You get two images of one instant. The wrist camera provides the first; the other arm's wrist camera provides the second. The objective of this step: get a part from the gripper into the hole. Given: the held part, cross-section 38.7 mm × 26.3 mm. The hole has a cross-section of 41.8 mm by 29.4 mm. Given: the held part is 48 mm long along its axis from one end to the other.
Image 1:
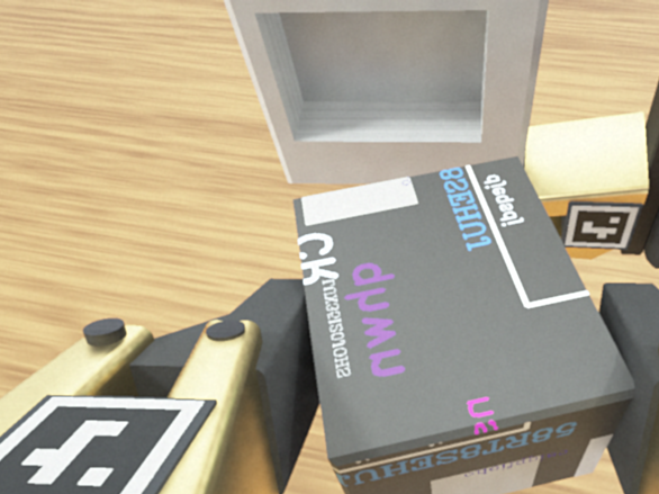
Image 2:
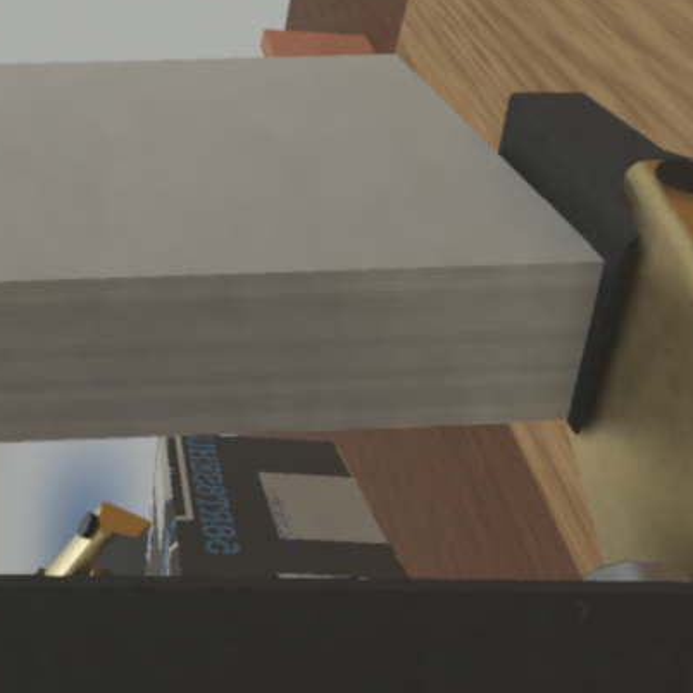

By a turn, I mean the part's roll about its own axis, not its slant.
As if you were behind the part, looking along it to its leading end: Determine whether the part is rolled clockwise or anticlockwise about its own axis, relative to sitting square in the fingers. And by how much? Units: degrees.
Anticlockwise, 1°

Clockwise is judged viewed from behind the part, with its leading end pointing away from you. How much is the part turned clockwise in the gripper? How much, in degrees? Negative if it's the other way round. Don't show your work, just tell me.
-1

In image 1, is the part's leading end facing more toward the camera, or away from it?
Away

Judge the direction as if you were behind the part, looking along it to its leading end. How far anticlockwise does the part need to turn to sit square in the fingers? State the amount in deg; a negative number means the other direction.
-1

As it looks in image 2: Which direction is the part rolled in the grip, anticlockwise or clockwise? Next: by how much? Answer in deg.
Clockwise, 1°
